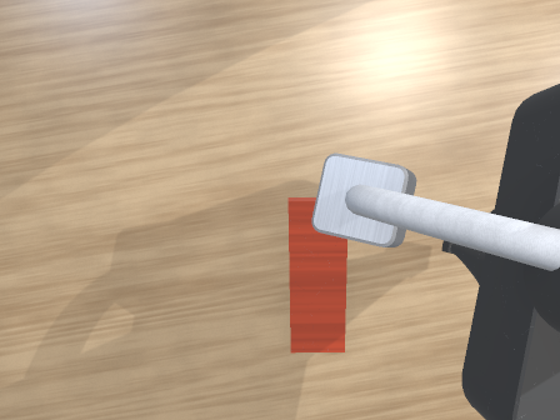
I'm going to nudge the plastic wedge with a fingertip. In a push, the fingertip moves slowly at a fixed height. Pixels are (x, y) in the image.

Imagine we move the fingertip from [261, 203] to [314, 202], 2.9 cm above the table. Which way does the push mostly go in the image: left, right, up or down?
right

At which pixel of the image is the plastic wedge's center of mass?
[317, 254]

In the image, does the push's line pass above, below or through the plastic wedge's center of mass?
Above it

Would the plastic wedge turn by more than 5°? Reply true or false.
true
